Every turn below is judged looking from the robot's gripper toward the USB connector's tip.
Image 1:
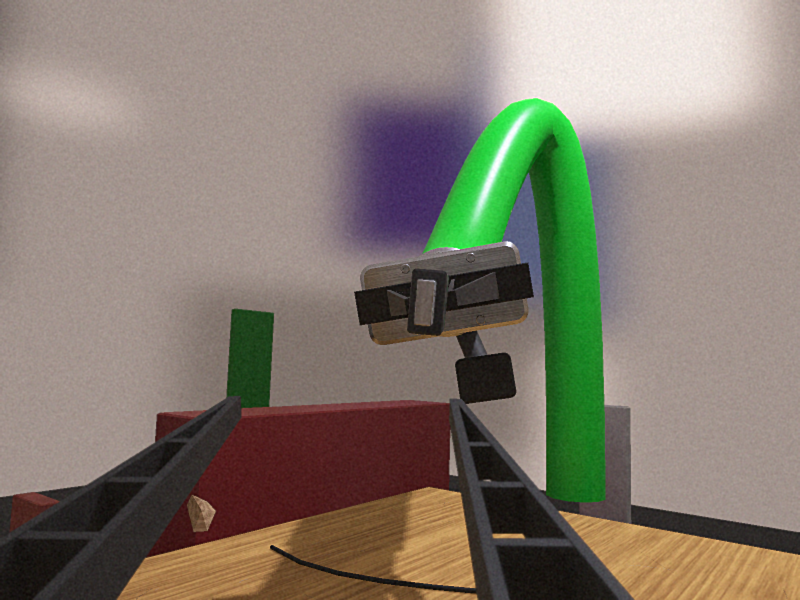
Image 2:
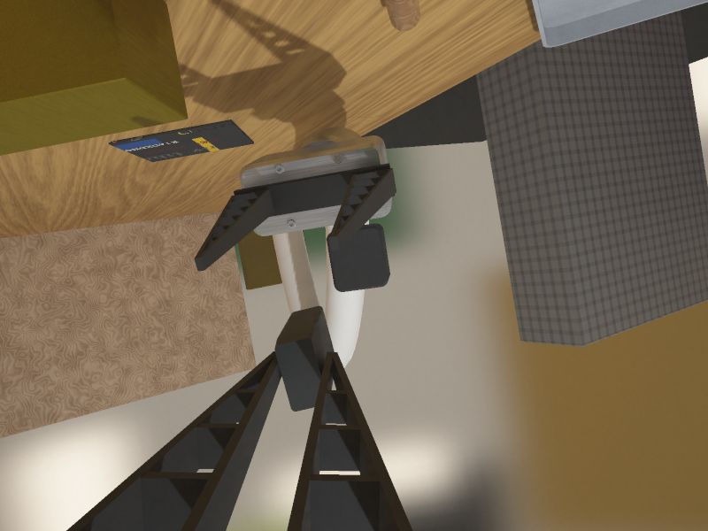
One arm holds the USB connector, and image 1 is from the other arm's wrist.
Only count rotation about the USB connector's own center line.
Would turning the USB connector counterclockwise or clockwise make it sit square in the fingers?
Clockwise
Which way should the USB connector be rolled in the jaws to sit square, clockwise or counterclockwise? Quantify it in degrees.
14° clockwise
